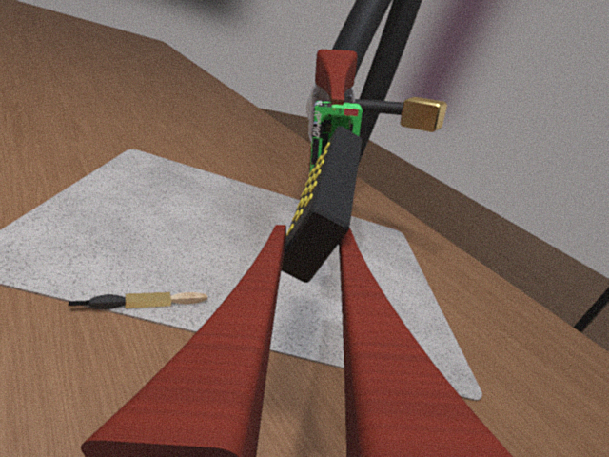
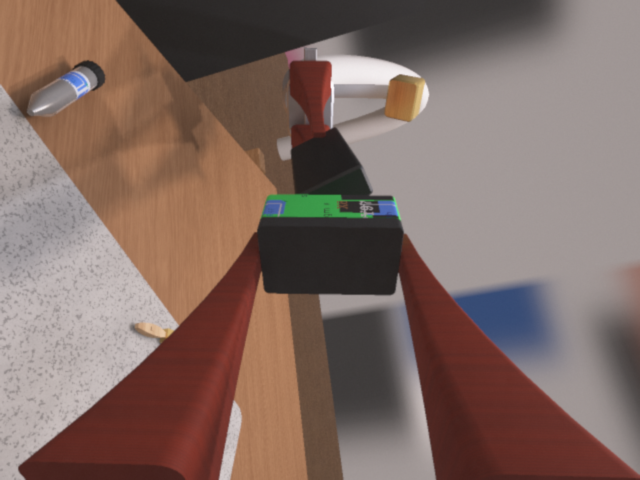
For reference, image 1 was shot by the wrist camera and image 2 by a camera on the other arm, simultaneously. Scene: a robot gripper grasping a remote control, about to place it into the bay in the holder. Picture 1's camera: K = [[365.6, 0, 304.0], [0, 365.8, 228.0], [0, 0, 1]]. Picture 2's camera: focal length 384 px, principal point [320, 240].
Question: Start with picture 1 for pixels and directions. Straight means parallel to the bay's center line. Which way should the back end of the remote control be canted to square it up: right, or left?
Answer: It should be canted right.
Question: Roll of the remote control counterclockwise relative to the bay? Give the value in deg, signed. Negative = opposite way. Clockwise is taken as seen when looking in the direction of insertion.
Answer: -24.9
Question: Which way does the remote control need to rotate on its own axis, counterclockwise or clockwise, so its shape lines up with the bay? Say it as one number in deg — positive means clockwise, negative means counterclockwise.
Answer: -24.9
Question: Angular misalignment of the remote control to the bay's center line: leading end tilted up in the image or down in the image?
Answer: Up
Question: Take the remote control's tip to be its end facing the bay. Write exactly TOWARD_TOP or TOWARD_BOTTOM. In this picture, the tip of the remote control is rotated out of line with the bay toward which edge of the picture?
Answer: TOWARD_TOP
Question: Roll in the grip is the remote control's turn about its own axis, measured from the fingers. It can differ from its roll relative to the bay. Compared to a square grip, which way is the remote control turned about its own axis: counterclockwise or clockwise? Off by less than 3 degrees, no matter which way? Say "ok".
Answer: Clockwise
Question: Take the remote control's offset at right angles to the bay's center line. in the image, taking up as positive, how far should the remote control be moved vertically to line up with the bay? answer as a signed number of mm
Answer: -2.0 mm
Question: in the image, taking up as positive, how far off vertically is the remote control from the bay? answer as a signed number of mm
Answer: +2.0 mm
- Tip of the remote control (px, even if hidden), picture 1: [335, 156]
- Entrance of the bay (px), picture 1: [334, 146]
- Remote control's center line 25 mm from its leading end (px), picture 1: [330, 173]
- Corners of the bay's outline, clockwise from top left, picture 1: [323, 116], [351, 118], [345, 173], [319, 171]
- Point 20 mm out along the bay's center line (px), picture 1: [335, 154]
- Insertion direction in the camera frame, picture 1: [0.05, -0.46, 0.88]
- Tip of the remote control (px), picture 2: [334, 195]
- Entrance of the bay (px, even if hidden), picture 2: [330, 228]
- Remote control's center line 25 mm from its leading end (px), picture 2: [328, 179]
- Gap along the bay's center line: 30.6 mm
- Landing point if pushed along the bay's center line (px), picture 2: [334, 229]
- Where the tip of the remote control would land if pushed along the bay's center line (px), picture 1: [334, 143]
